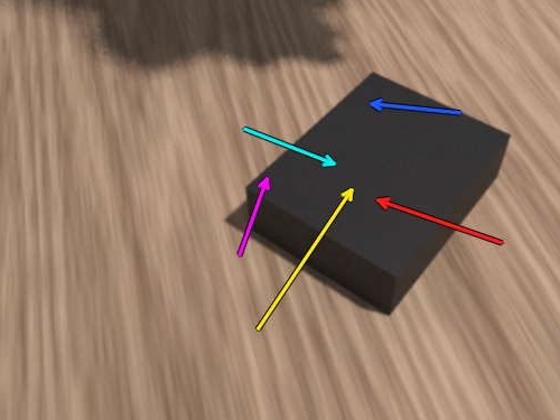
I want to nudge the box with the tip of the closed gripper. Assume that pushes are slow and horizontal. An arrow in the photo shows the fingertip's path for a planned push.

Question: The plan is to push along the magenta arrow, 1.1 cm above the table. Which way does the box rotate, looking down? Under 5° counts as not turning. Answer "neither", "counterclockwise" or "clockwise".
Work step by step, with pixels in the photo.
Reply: The push goes from (239, 254) to (266, 179).
In the photo, it goes mostly up.
The center of mass is at (380, 181).
The push's line passes left of the center of mass.
Pushing up, left of the center of mass, turns it clockwise.
Answer: clockwise
